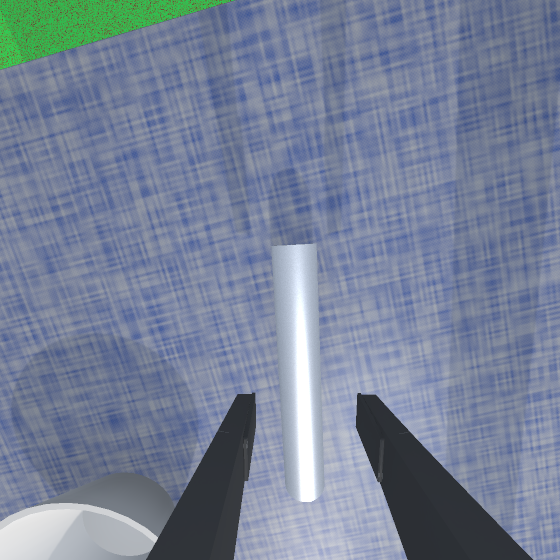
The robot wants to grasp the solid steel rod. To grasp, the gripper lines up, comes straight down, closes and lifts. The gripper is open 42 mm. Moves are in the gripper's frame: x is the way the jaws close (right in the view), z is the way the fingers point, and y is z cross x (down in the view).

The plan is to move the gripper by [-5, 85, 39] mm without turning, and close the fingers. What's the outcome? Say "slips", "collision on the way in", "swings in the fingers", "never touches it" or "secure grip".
never touches it

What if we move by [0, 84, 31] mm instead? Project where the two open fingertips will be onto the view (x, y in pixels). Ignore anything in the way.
[263, 503] and [334, 504]

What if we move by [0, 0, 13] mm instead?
[258, 390] and [348, 391]

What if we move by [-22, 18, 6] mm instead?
[208, 436] and [301, 436]
